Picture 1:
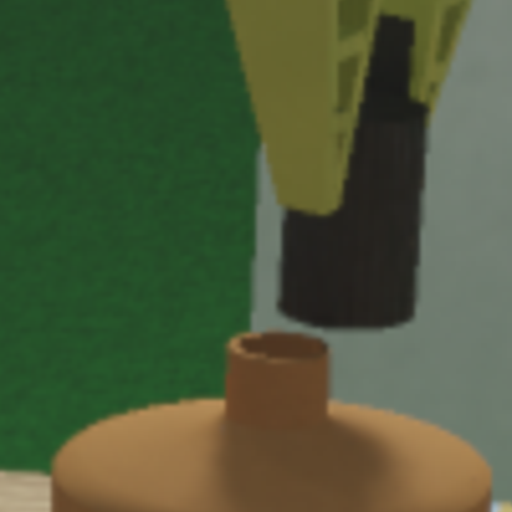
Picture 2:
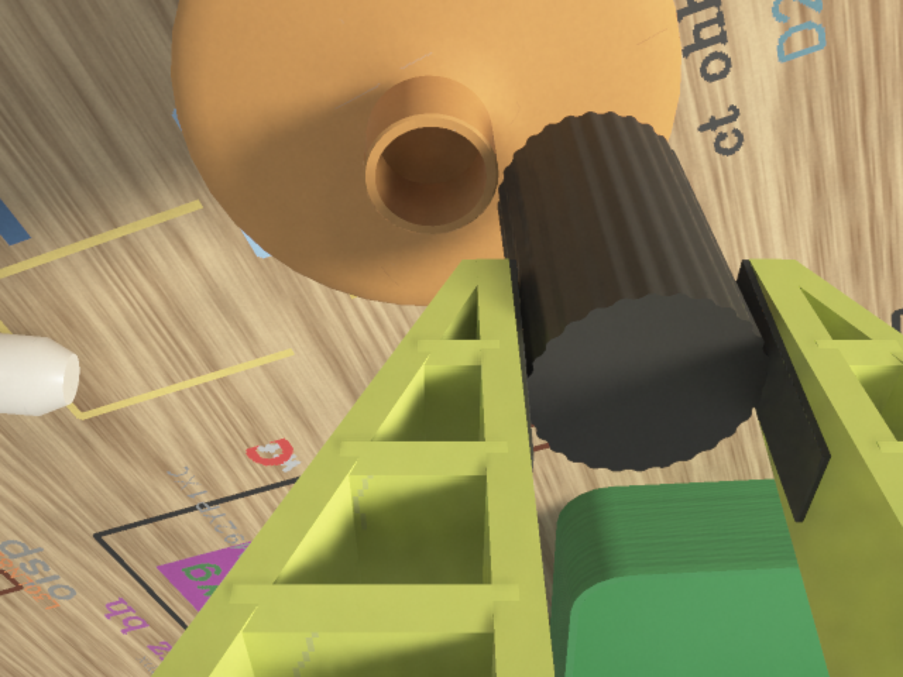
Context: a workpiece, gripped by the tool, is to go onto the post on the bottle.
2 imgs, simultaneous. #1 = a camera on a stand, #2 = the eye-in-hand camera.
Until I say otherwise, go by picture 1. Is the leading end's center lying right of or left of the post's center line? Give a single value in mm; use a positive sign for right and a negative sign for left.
9.5

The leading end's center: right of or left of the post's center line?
right

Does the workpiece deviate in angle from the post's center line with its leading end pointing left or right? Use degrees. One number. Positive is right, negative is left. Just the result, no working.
-0.8

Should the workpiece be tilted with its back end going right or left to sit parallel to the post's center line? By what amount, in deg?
left, 0.8°

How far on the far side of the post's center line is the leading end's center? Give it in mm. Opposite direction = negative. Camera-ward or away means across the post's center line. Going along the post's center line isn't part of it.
14.9

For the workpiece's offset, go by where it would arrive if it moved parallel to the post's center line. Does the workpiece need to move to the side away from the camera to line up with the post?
No
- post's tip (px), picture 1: (279, 345)
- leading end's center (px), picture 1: (346, 310)
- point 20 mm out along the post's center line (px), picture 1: (286, 211)
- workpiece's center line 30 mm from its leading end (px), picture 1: (359, 114)
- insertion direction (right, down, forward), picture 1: [-0.07, 0.99, 0.14]
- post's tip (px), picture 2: (430, 178)
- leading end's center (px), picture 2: (589, 196)
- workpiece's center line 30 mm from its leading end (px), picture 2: (642, 380)
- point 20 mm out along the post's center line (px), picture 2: (434, 284)
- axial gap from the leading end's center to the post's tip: 1.2 mm
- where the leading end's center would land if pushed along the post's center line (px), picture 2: (587, 191)
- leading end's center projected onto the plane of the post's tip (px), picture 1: (346, 318)
